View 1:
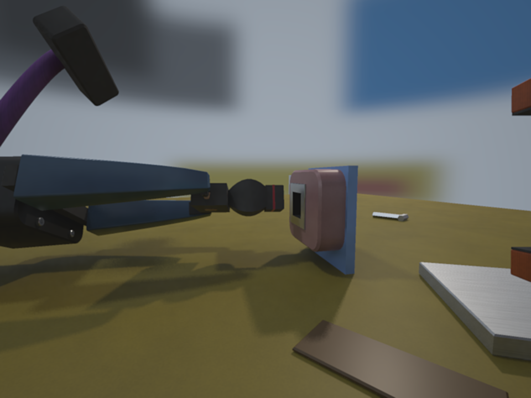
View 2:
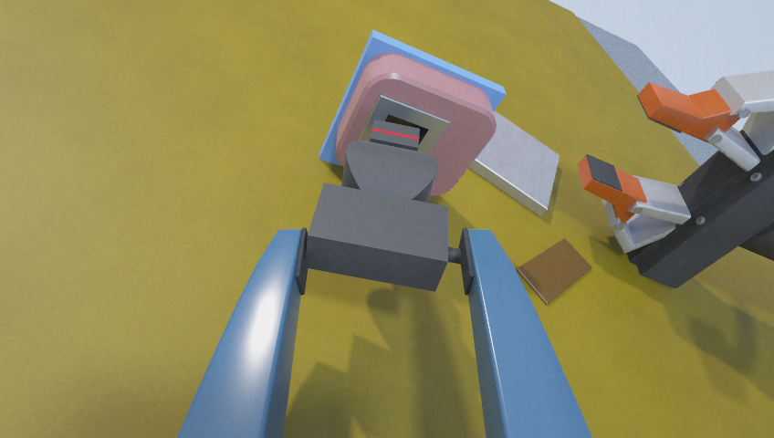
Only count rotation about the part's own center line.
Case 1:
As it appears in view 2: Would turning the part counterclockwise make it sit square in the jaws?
Yes

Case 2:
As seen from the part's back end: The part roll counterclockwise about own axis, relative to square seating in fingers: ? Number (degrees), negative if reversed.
-9.4

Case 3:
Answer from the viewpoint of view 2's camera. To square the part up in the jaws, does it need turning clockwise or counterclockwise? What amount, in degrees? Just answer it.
Counterclockwise, 9.4 degrees

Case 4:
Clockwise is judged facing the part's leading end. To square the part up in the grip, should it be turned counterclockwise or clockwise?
Clockwise
